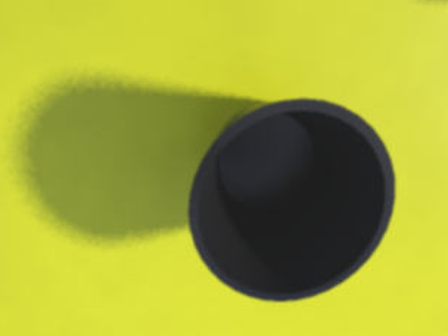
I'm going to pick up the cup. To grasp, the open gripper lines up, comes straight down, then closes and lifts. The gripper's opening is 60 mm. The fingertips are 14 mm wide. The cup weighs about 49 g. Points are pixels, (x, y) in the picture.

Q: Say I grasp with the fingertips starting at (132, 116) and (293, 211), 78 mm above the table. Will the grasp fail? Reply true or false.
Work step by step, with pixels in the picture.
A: Way in: clear.
Between the pads: nothing. They close 7 mm short of it.
Answer: true
